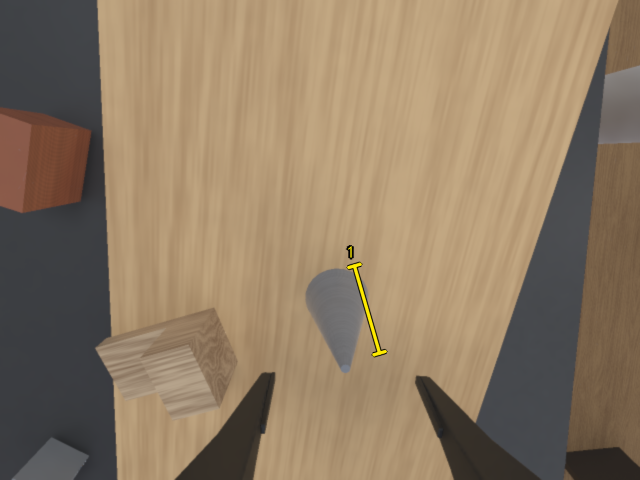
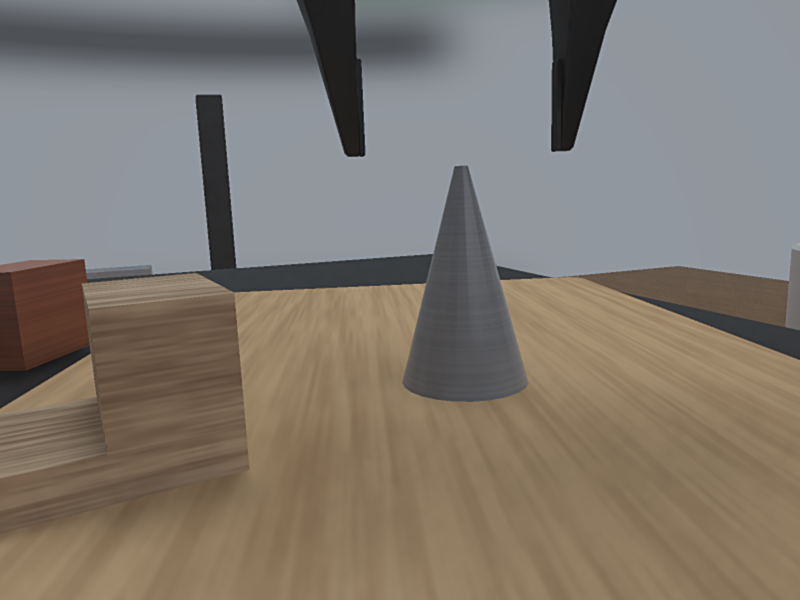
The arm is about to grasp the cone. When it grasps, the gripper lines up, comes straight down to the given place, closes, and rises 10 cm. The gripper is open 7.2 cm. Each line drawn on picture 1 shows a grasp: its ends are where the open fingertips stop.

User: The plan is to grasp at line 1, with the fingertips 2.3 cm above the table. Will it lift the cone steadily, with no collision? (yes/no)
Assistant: no
